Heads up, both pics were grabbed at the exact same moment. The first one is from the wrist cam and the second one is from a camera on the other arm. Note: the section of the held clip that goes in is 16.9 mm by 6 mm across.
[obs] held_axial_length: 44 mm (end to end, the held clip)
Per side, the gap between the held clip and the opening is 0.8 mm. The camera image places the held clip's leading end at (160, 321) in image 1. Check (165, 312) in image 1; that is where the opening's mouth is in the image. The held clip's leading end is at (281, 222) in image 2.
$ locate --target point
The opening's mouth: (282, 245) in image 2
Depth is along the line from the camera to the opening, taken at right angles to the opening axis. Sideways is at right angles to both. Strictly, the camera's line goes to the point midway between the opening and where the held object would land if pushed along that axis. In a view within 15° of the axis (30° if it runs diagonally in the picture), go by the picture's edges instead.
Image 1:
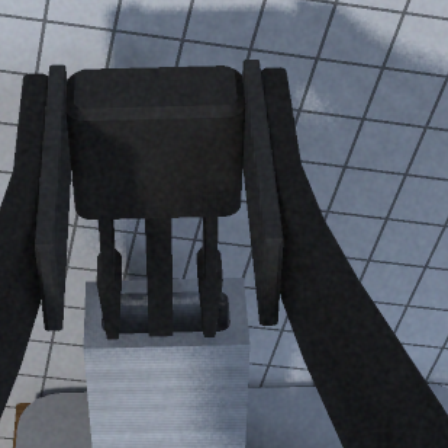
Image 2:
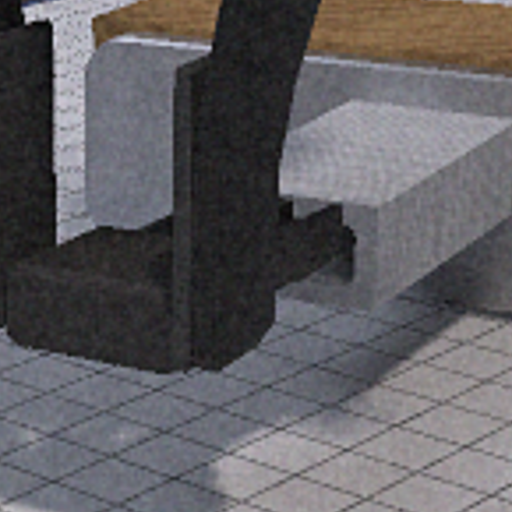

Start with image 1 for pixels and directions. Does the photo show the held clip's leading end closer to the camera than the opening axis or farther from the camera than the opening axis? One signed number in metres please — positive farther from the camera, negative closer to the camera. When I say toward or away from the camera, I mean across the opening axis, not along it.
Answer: -0.0035
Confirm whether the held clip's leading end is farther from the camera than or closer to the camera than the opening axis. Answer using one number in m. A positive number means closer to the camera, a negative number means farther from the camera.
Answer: +0.0035
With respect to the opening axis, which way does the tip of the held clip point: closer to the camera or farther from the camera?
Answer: Farther
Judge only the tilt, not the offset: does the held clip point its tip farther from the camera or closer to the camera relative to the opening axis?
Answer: Farther
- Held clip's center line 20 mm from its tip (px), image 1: (158, 225)
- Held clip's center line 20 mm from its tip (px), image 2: (199, 263)
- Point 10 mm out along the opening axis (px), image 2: (243, 269)
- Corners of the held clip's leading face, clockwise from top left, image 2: (223, 188), (343, 206), (339, 257), (221, 238)
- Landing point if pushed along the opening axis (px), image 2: (289, 217)
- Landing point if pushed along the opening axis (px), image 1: (160, 331)
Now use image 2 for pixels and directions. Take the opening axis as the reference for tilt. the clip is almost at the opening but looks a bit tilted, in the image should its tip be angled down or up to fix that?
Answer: its tip should be angled up.
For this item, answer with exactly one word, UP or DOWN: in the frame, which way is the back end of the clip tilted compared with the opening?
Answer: UP
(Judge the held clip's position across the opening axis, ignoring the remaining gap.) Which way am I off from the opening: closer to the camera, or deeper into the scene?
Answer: Closer to the camera.
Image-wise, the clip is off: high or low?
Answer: High
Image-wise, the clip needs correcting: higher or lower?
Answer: Lower
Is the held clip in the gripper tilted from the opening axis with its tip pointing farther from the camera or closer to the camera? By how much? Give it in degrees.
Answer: 1.2 deg farther
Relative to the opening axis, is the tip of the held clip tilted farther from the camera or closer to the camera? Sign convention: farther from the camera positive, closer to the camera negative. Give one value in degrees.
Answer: +1.2
